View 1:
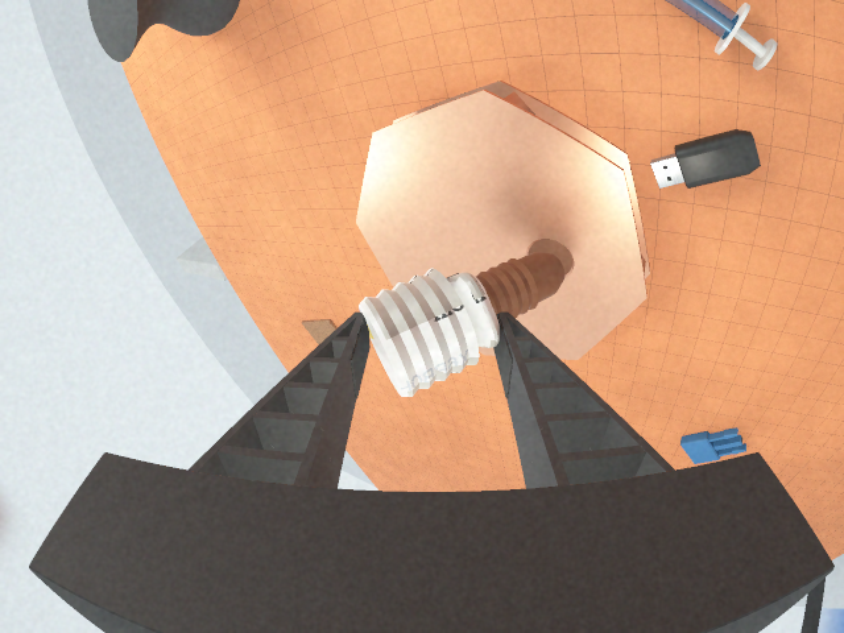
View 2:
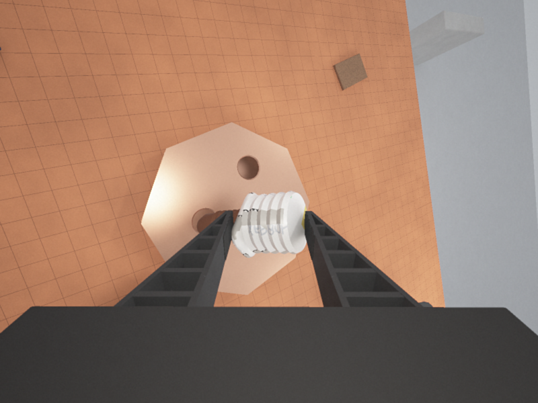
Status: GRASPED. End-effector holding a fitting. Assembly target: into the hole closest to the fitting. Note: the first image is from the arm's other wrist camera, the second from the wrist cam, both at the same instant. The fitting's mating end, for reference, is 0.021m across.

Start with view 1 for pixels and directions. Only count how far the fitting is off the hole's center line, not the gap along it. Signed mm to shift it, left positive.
3.7 mm

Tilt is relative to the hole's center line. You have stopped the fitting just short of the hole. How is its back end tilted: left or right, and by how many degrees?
Left, 33°

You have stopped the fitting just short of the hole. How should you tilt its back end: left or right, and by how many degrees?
Right, 33°

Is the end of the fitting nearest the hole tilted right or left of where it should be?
right

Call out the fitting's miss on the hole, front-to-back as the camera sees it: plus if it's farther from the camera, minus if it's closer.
-3.4 mm

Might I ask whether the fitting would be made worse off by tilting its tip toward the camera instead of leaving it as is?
Yes

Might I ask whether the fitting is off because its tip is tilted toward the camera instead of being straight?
Yes

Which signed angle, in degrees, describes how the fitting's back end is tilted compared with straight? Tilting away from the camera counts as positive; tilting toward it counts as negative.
+12°
